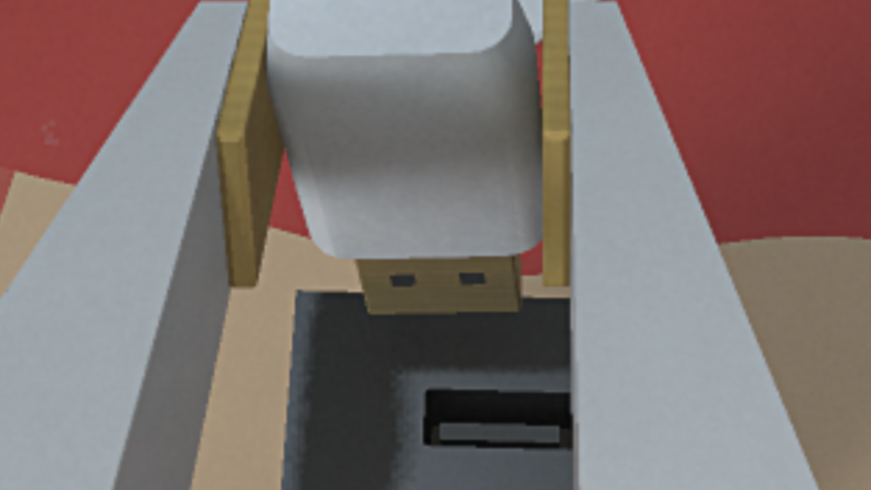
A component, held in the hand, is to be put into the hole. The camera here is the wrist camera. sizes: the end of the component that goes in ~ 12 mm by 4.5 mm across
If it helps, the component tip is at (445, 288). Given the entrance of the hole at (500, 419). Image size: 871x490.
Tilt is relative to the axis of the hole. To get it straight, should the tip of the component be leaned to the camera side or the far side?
Lean it 11° to the far side.

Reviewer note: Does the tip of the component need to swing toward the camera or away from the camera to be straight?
The tip needs to swing 11° away from the camera.

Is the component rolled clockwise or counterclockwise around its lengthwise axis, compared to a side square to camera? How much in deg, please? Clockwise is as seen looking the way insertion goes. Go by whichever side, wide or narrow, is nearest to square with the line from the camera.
clockwise, 11°

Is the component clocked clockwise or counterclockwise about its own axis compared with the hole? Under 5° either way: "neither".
neither

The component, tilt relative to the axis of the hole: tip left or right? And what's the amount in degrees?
right, 2°

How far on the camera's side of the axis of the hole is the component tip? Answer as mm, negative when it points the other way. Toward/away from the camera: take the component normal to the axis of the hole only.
-9.3

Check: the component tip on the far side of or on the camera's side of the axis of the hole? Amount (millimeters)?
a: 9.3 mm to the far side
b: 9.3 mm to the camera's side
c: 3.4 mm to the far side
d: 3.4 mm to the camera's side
a
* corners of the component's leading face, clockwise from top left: (370, 265), (521, 261), (521, 312), (368, 315)

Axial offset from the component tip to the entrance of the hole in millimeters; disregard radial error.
Hard to tell when looking along the axis: roughly 0 to 15 mm. A look from the side would help.
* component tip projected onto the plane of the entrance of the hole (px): (449, 313)
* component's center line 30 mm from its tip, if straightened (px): (425, 149)
